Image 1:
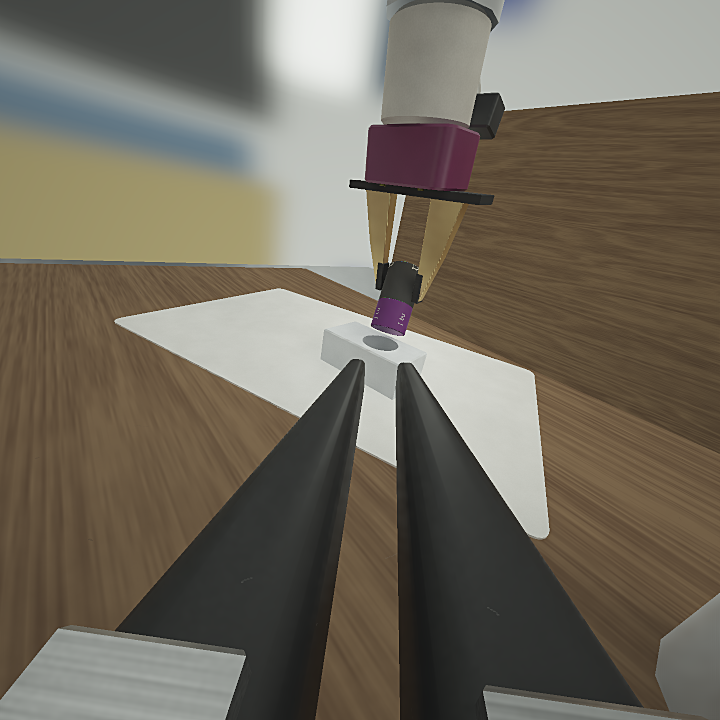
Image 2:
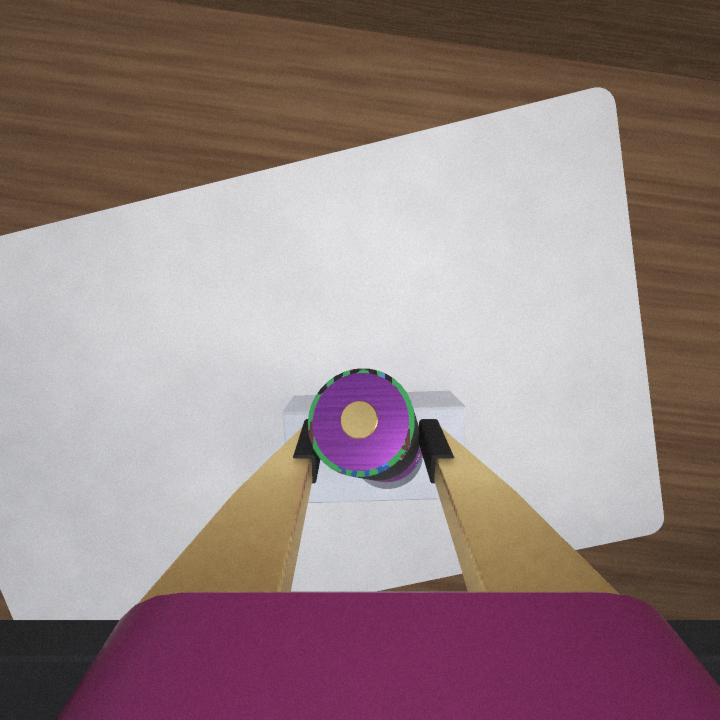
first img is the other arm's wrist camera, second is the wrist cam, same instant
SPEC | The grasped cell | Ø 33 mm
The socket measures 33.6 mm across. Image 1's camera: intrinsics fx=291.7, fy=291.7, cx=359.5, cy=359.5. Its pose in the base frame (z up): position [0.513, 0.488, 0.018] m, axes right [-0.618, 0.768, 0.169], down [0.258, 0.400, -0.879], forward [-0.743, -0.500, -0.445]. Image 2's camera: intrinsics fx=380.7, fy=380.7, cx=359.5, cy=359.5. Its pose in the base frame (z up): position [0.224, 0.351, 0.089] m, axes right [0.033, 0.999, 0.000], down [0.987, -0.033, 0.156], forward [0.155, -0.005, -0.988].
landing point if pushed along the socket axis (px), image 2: (384, 436)
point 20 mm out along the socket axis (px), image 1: (384, 322)
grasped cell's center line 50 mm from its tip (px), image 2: (366, 425)
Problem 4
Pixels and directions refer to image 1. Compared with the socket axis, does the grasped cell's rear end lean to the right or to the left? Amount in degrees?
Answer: right, 5°
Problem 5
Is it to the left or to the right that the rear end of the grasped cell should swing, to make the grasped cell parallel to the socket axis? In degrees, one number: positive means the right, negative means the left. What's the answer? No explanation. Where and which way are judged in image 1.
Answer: -5
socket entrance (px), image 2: (387, 456)
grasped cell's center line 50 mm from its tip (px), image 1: (403, 280)
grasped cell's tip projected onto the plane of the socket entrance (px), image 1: (385, 339)
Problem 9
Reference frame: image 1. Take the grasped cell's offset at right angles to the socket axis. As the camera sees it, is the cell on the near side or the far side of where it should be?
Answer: the far side
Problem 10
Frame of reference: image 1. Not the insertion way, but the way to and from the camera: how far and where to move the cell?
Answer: 9 mm closer to the camera
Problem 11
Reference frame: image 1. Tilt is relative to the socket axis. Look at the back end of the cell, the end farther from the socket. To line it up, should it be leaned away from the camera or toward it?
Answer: Toward it
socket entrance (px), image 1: (380, 342)
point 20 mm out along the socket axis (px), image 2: (391, 475)
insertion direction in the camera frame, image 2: [0.00, -0.16, 0.99]
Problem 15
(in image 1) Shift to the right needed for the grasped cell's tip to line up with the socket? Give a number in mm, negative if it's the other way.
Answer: -4
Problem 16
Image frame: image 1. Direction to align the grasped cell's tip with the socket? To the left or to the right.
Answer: left
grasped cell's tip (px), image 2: (385, 443)
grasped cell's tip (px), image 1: (387, 330)
